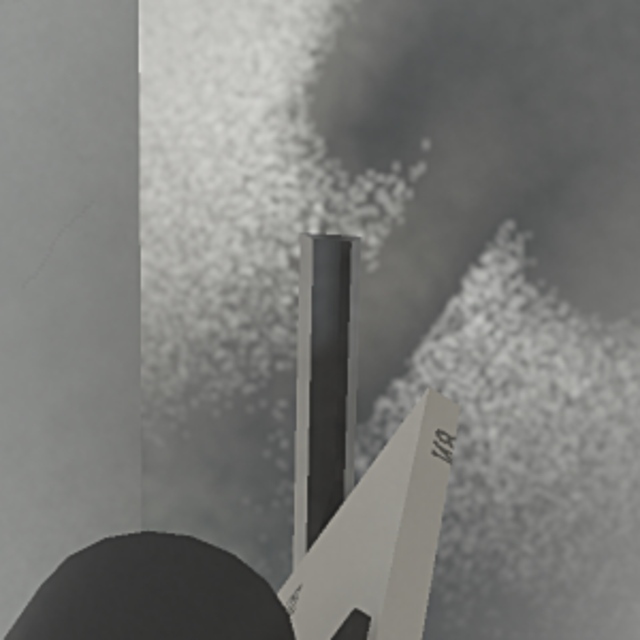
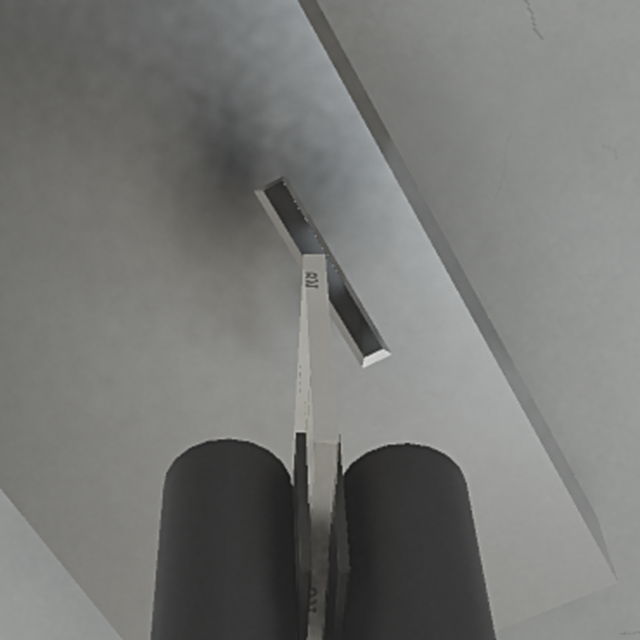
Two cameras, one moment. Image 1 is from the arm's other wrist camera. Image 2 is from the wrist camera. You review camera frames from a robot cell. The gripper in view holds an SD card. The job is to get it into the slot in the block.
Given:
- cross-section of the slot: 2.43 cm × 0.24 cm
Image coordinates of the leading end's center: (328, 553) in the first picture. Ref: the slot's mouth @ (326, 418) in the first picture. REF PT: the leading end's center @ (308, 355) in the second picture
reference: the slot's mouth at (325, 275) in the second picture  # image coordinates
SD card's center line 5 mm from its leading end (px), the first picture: (315, 603)
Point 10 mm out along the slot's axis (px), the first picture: (298, 500)
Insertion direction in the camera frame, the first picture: [0.01, -0.28, 0.96]
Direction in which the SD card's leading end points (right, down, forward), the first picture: [-0.01, -0.26, 0.97]
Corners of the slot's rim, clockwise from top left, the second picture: (262, 193), (282, 183), (383, 352), (364, 361)
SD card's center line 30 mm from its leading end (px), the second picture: (317, 539)
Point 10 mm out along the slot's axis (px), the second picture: (329, 319)
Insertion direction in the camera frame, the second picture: [0.03, -0.57, 0.82]
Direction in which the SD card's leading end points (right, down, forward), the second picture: [0.04, -0.59, 0.81]
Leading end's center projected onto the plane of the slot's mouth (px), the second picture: (303, 285)
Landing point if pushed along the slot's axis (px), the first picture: (367, 421)
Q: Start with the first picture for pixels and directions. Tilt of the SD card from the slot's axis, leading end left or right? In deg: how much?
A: Left, 1 degree
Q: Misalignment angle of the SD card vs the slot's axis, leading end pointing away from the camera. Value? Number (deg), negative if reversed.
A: 1
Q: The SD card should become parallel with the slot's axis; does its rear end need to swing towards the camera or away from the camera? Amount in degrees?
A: Away, 1 degree
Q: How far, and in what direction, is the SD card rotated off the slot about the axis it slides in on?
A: 31 degrees clockwise
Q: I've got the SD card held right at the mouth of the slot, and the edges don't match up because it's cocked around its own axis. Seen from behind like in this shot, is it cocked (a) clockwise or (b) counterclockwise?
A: a
